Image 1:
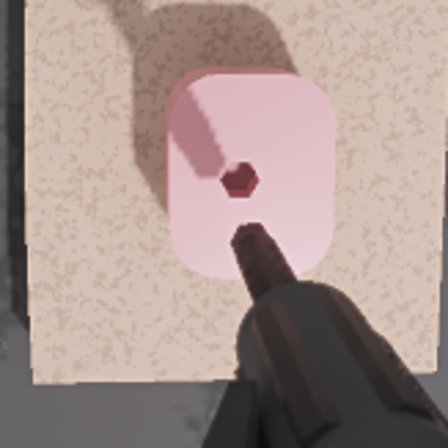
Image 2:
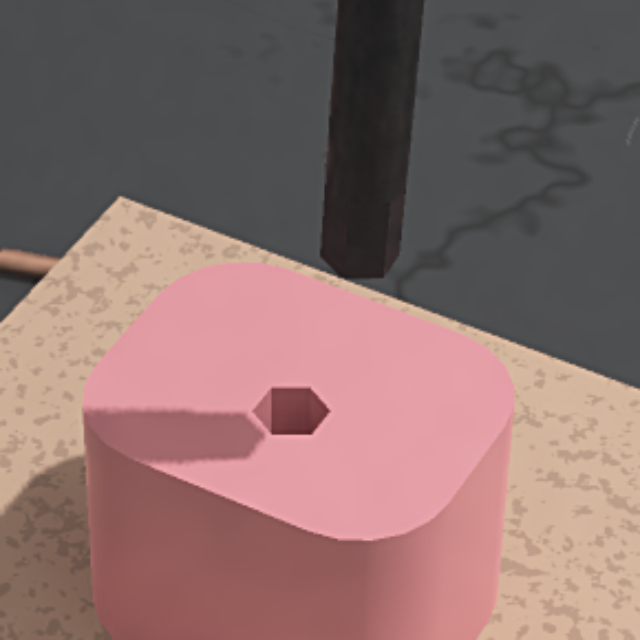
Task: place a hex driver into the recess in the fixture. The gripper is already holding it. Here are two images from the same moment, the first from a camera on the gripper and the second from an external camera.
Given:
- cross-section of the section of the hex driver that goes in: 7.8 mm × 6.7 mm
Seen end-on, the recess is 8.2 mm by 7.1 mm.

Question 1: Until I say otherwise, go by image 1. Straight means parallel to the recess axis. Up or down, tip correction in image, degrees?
Down 2°
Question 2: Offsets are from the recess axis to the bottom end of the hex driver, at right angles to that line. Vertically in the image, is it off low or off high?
Low
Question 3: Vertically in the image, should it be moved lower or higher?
Higher
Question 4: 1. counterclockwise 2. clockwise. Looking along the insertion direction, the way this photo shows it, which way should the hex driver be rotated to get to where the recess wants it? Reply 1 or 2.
2
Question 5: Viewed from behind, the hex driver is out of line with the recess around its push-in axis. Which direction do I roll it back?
Clockwise
